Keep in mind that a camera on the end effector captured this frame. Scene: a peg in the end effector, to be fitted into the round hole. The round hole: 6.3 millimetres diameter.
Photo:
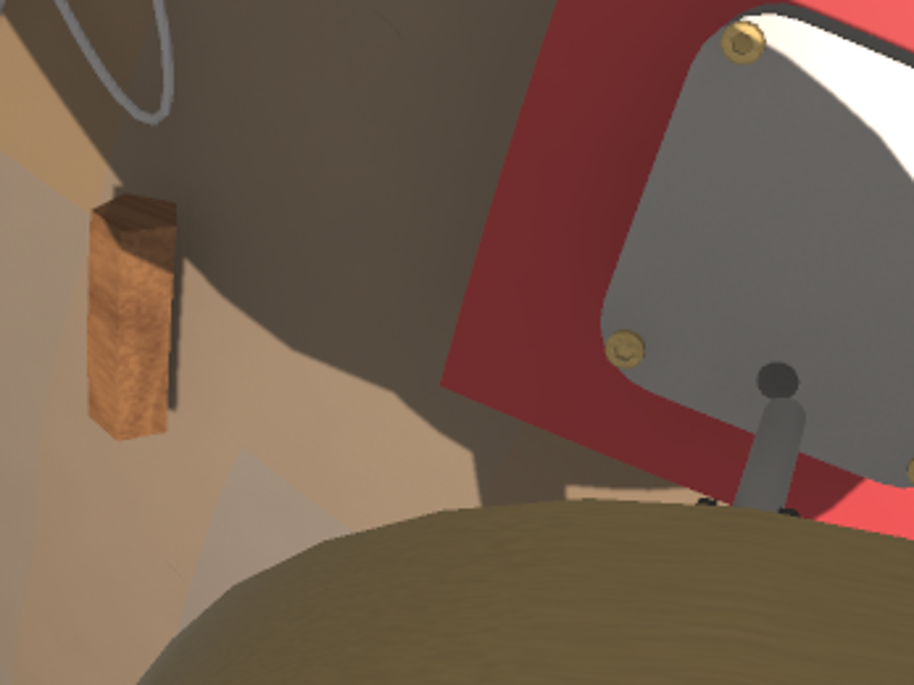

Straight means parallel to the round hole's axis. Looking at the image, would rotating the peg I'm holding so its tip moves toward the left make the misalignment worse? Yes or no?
No
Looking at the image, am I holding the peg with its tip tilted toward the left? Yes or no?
No
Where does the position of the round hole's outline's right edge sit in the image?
(798, 385)
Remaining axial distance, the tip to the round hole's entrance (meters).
0.0098 m
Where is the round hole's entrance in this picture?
(777, 381)
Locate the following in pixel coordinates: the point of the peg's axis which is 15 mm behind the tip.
(768, 472)
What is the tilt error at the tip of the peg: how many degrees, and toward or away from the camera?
2° toward the camera
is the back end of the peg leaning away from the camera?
yes
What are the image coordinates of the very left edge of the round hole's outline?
(756, 377)
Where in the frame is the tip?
(784, 416)
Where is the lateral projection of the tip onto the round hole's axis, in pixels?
(771, 411)
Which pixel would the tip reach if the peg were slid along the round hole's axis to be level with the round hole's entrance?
(790, 386)
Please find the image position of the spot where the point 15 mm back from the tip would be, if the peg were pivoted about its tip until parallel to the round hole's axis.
(774, 470)
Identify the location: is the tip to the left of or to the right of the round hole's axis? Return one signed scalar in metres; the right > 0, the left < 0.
+0.0019
